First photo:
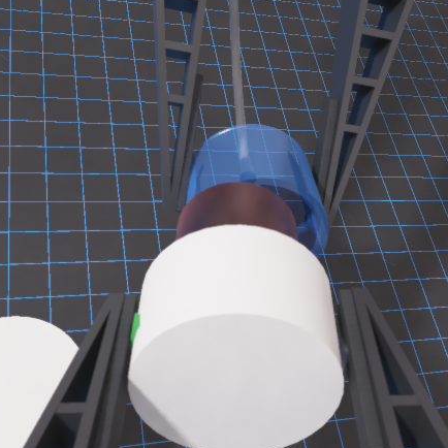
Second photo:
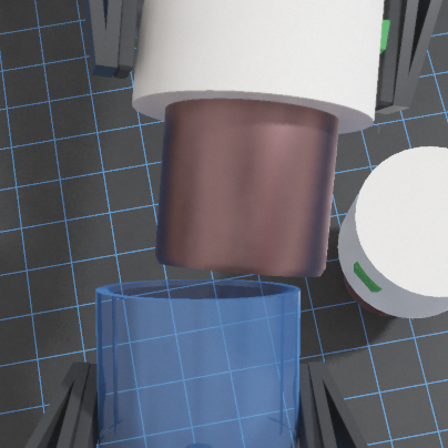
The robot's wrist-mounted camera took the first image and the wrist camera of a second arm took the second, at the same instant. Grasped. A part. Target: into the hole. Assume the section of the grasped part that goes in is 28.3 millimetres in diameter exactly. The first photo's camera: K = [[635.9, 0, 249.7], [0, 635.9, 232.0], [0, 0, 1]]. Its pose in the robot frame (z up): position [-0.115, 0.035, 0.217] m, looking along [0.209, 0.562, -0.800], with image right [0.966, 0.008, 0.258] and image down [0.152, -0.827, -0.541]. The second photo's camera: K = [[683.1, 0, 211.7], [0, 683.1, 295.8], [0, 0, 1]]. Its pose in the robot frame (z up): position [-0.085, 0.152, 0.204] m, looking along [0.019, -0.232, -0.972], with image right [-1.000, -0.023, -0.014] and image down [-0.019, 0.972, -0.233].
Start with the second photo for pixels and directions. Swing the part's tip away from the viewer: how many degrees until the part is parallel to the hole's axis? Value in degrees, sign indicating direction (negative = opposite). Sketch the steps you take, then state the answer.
Tip at [239, 268]
30 mm back along its center line: [254, 84]
If it were straight, that would be at [239, 83]
The difference has a component of 0.8 px away from the viewer
At about 1.22 px/mm, that's 0.8 / 1.22 = 0.7 mm
Its back end leans asin(0.7 / 30) = 1° that way, so its tip points toward the viewer
So: 1
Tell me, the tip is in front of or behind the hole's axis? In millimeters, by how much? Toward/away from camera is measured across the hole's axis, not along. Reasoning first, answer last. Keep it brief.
The second photo: tip at [239, 268], hole at [198, 288]
The first photo: tip at [236, 229], hole at [258, 238]
Let g be the gap along the axis, d the offset away from the second photo's camera, and s the offset to the right in the second photo
s ≈ 6.9 mm
In the second photo it looks 3.2 mm out along the axis: 0.99 g + 0.1 d = 3.2
In the first photo it looks -3.0 mm out along the axis: 0.61 g + 0.73 d - 0.3 s = -3.0
Solving: g = 3.7 mm, d = -4.3 mm
So: 4.3 mm in front
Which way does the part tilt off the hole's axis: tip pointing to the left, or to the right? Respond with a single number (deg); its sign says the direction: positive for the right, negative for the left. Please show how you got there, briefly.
Tip at [239, 268]
30 mm back along its center line: [254, 84]
If it were straight, that would be at [239, 83]
The difference has a component of 14.7 px to the right
At about 6.18 px/mm, that's 14.7 / 6.18 = 2.4 mm
Its back end leans asin(2.4 / 30) = 5° that way, so its tip points to the left
So: -5
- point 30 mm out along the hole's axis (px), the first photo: [274, 323]
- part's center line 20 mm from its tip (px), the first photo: [236, 285]
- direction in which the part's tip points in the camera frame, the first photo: [-0.01, -0.60, 0.80]
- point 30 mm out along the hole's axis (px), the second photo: [197, 111]
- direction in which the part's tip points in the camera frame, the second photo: [-0.08, 0.99, 0.09]
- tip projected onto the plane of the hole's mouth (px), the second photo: [239, 291]
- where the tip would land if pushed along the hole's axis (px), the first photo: [235, 220]
